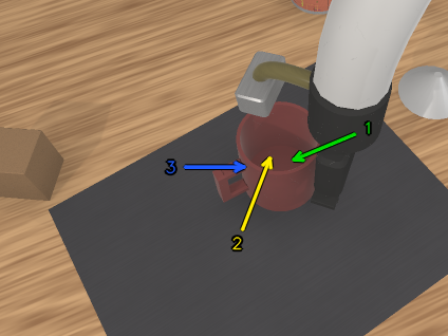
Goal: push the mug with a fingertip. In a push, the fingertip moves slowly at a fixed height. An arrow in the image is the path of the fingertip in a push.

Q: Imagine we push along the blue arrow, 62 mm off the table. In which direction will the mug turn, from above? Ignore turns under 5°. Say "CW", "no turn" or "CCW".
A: CCW
